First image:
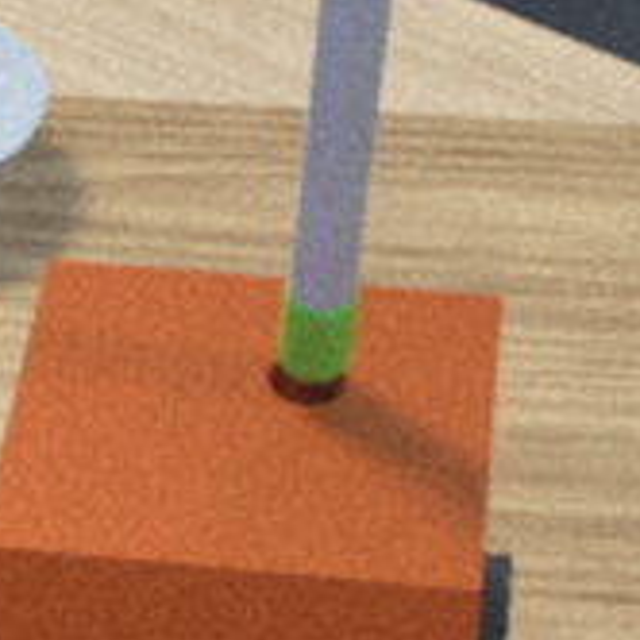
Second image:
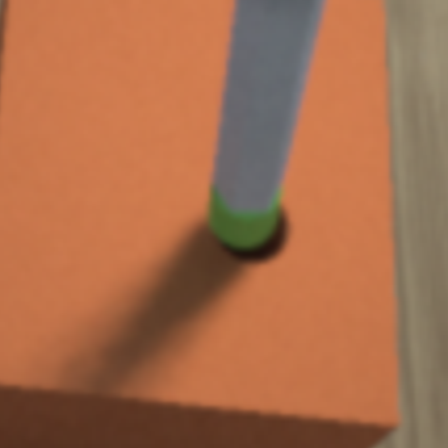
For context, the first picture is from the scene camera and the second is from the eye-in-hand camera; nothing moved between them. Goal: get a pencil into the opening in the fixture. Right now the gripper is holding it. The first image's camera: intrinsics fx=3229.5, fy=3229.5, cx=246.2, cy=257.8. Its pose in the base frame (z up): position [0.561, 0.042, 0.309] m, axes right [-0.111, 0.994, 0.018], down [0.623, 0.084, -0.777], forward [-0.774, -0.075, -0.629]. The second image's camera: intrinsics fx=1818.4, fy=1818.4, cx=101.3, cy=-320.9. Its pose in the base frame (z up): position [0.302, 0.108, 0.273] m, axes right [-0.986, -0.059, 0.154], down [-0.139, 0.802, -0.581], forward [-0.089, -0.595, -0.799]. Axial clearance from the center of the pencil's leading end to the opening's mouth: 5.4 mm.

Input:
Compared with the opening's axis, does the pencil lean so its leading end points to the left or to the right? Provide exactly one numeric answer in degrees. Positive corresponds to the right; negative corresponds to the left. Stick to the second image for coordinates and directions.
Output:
9.4
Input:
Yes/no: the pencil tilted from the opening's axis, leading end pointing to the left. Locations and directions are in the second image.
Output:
no
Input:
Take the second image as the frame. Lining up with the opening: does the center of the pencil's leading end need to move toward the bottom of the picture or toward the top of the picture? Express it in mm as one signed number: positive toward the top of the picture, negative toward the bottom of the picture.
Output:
0.6
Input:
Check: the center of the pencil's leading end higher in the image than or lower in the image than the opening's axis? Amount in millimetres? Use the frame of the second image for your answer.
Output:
lower, 0.6 mm
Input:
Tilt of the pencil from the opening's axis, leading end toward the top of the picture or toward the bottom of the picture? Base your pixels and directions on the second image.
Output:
up
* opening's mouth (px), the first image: (308, 377)
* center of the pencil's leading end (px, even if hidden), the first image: (313, 358)
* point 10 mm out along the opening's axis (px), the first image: (310, 317)
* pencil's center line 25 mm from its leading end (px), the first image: (328, 226)
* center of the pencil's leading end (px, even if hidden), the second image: (241, 214)
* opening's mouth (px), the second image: (251, 224)
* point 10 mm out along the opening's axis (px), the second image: (268, 198)
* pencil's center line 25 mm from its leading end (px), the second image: (252, 151)
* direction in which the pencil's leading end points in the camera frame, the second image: [0.01, 0.55, 0.84]
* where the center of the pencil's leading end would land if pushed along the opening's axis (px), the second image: (232, 228)
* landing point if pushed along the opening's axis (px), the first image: (312, 390)
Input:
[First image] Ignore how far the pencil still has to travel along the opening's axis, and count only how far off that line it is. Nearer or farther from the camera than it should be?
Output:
nearer
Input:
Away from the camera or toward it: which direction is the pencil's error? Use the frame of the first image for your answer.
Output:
Toward the camera.
